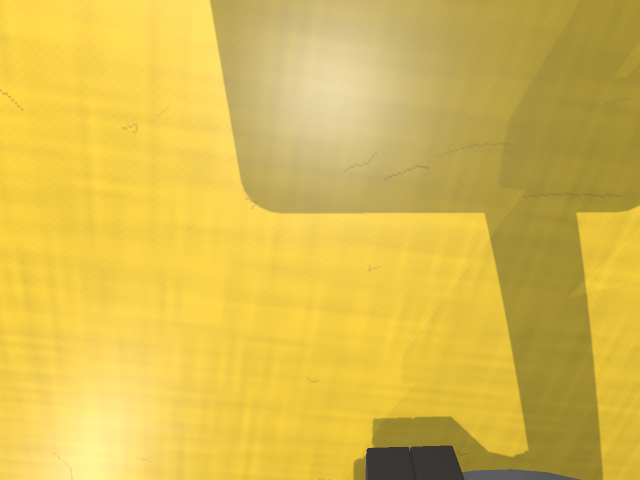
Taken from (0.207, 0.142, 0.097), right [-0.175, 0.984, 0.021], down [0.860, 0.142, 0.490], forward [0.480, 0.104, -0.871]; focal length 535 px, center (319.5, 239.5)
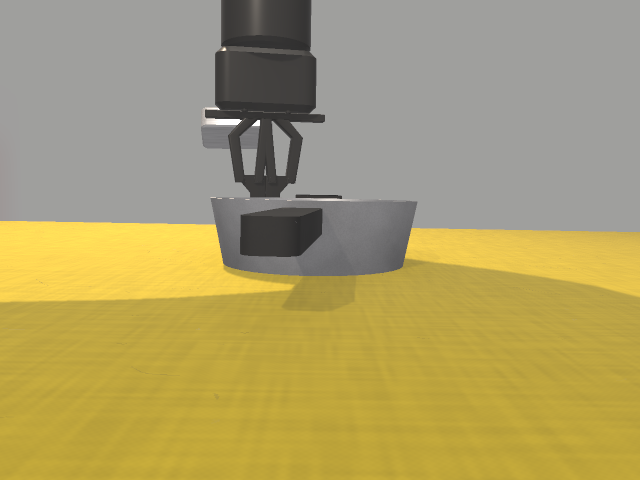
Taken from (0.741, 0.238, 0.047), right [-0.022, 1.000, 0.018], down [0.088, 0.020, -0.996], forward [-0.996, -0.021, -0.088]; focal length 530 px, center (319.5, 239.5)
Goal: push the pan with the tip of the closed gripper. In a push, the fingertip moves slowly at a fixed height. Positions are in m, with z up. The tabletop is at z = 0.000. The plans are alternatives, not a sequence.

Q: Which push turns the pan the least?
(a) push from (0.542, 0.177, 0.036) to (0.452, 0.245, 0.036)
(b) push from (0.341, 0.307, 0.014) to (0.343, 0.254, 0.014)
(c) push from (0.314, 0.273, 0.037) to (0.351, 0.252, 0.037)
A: (c)

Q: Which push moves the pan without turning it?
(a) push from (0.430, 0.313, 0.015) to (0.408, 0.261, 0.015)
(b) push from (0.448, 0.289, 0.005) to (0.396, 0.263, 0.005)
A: (a)
